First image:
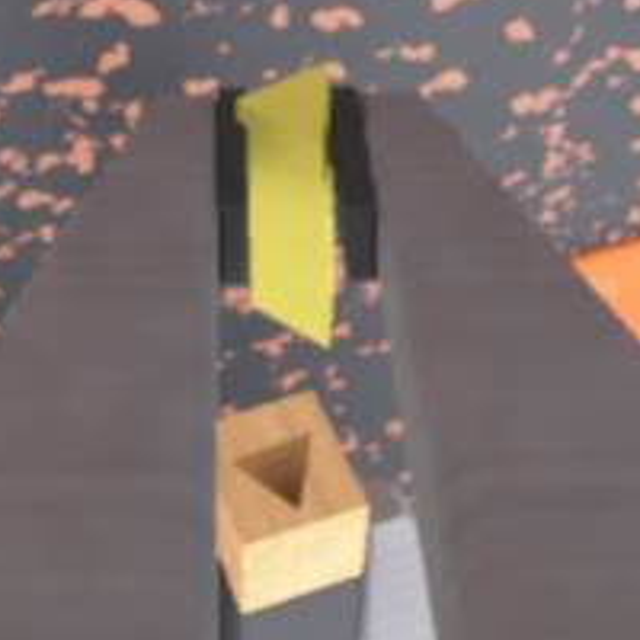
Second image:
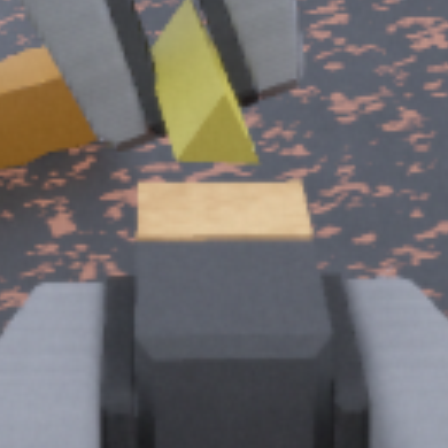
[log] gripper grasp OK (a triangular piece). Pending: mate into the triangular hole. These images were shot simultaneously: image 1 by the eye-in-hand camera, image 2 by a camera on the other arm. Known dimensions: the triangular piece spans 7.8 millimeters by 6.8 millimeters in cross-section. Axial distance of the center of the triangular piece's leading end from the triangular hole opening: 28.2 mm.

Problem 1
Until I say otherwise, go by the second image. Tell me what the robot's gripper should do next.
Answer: Tilt the triangular piece's tail end 5.0° to the right and 4.9° further from the camera, pivoting on its tip. Twist it 4.9° clockwise, as seen from its tail end. Move the triangular piece 1.0 mm to the left and 2.3 mm further from the camera. Then push it straight in.
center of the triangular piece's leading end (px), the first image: (305, 307)
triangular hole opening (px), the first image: (279, 466)
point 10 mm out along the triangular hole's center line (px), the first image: (281, 408)
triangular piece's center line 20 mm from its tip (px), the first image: (299, 177)
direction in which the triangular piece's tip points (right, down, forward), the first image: [0.04, 0.59, 0.81]
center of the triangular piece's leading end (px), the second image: (220, 139)
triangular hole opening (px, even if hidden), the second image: (220, 268)
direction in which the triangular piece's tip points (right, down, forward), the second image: [0.12, 0.43, -0.89]
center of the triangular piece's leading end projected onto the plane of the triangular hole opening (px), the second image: (230, 239)
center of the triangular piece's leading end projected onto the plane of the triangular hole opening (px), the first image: (295, 483)

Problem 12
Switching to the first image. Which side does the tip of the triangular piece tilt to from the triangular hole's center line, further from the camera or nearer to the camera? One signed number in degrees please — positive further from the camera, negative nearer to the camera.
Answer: 6.2

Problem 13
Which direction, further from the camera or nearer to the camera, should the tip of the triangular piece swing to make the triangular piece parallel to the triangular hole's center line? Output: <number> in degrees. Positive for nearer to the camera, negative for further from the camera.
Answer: 6.2

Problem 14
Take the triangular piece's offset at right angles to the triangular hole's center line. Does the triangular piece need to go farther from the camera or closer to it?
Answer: Farther from the camera, by 1.9 mm.
